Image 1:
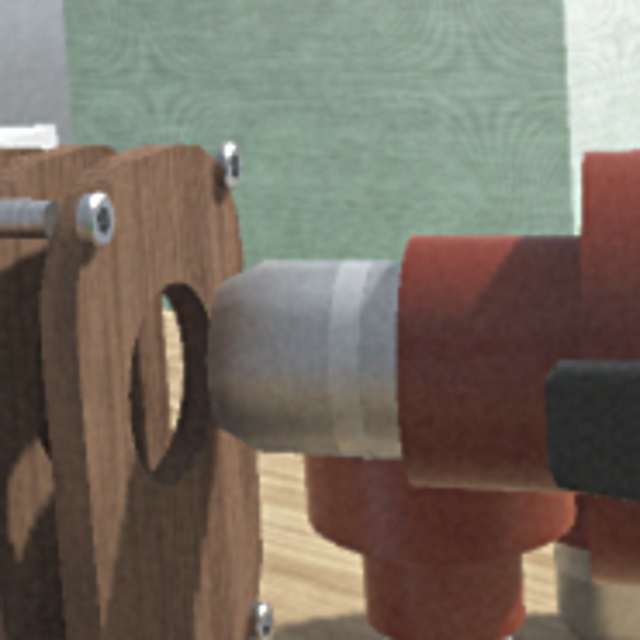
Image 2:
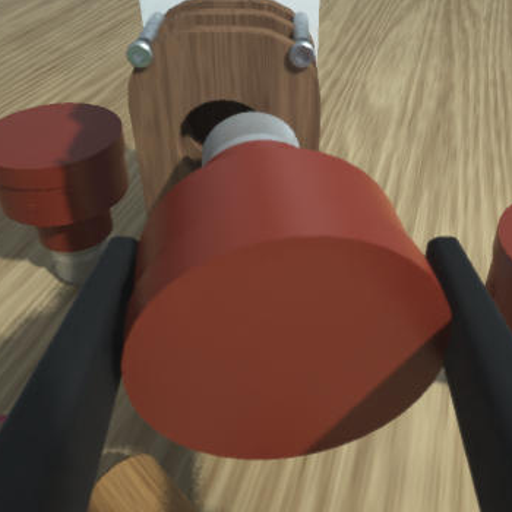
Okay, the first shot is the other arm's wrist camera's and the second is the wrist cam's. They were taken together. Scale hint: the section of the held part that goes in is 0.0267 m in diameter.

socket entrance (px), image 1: (175, 383)
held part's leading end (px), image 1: (227, 355)
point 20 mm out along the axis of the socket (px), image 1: (310, 392)
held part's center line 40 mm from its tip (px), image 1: (516, 361)
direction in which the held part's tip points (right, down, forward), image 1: [-0.95, 0.03, 0.31]
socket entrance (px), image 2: (225, 144)
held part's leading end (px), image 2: (249, 146)
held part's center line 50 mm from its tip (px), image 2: (272, 264)
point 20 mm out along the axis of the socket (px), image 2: (219, 182)
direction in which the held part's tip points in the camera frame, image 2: [-0.14, -0.59, 0.79]
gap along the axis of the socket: 0.50 cm
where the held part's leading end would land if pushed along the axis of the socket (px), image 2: (250, 137)
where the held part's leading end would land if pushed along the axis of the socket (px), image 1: (194, 353)
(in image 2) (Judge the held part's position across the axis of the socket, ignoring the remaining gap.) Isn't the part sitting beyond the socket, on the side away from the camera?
No
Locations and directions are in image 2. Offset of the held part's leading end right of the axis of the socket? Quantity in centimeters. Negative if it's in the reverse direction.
0.67
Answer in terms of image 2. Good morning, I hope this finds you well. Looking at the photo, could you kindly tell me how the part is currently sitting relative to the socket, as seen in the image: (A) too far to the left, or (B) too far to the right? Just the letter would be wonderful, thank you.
B
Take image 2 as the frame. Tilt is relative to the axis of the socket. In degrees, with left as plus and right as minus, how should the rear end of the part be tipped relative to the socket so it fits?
+8.2°
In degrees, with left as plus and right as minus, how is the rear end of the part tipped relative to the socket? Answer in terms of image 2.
-8.2°
